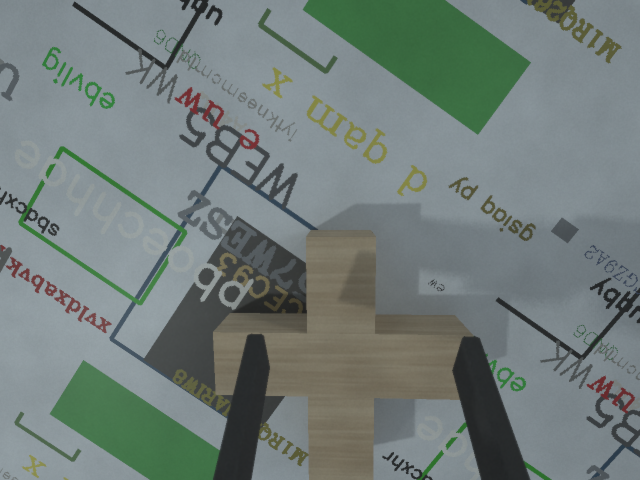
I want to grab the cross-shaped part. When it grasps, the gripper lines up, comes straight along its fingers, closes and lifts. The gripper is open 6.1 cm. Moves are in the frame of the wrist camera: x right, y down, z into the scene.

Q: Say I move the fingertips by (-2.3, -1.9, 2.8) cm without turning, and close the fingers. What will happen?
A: The fingers miss it, and close on air.
